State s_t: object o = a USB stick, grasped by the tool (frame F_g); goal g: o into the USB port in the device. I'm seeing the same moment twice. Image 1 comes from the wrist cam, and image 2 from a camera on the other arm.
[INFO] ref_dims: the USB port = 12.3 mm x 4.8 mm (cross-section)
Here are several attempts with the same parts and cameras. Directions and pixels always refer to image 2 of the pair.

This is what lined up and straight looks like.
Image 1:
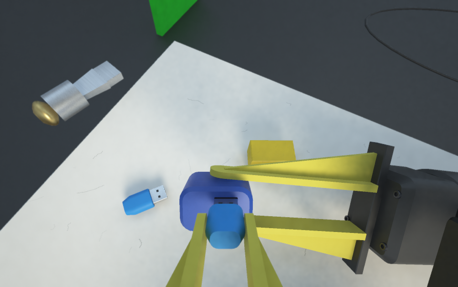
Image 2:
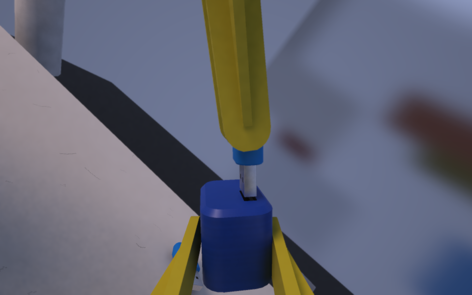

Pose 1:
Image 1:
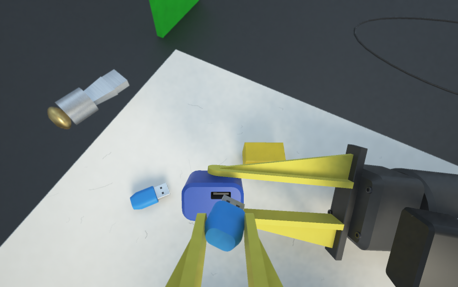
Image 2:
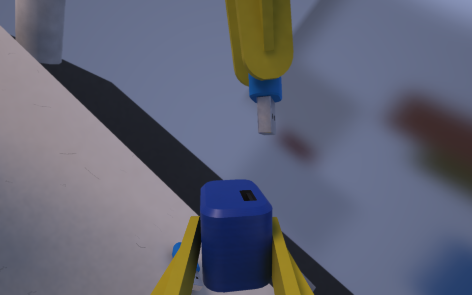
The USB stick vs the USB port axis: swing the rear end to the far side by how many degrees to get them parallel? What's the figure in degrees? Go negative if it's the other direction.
-9
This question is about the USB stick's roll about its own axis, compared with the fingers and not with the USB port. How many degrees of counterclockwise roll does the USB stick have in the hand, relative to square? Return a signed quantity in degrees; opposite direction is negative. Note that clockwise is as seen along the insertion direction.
-23
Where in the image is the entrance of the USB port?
(247, 195)
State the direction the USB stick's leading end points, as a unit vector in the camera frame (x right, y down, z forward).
[0.04, 1.00, -0.02]

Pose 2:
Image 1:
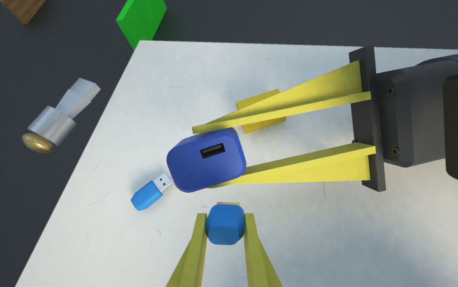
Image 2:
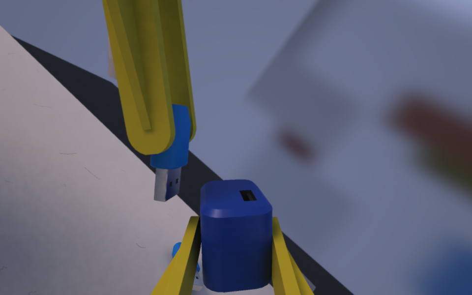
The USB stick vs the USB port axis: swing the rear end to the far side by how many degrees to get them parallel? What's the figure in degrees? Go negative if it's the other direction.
-1
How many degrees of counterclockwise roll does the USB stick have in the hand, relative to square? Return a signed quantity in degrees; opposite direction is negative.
0
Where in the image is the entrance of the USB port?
(247, 195)
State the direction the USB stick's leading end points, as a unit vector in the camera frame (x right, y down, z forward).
[-0.11, 0.99, 0.11]
